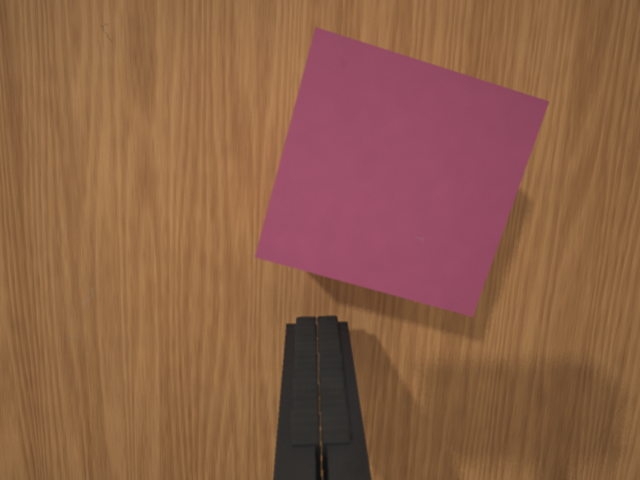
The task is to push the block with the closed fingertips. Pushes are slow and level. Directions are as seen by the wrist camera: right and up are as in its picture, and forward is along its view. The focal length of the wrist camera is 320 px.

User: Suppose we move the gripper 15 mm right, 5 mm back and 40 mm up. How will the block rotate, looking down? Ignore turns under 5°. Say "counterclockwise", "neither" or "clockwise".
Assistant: neither

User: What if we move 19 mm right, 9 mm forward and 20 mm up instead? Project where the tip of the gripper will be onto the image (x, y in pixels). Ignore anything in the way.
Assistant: (367, 283)

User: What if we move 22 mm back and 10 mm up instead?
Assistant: (317, 335)

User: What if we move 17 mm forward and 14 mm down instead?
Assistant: (317, 364)
